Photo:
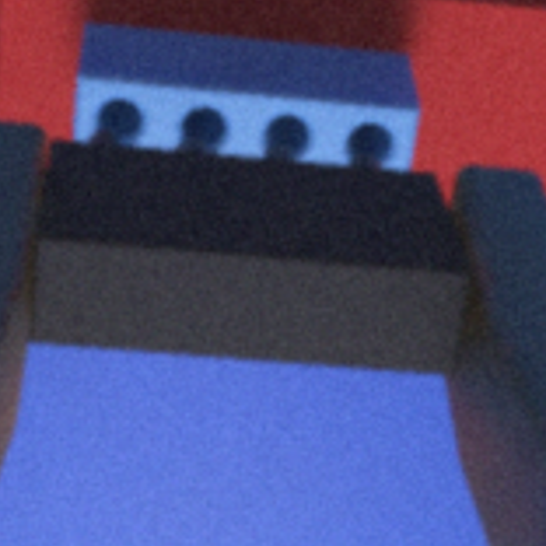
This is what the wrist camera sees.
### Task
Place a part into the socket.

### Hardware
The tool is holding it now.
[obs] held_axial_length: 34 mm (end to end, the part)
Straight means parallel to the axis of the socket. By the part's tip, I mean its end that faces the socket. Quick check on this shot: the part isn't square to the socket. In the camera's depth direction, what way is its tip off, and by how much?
Away from the camera, 6°
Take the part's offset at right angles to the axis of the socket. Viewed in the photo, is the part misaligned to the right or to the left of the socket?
Left
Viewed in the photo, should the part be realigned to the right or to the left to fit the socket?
Right
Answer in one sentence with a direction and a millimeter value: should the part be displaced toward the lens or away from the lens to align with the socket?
It should be displaced 0.7 mm away from the lens.
